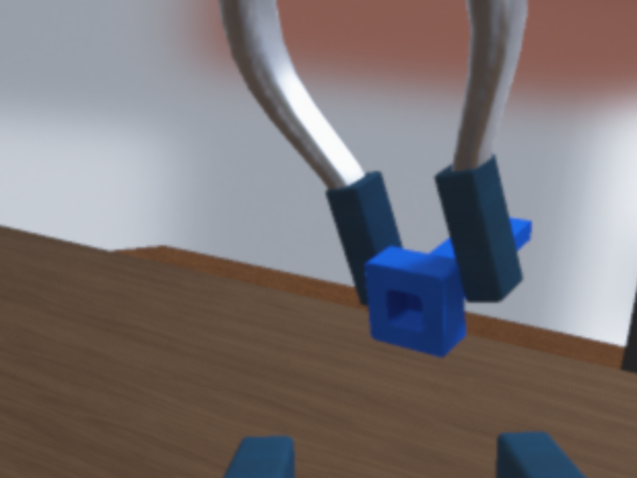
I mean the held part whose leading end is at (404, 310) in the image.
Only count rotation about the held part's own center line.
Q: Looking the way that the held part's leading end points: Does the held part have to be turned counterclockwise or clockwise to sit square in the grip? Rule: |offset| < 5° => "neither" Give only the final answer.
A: Clockwise

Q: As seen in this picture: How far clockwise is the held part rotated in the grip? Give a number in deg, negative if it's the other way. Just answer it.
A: 14
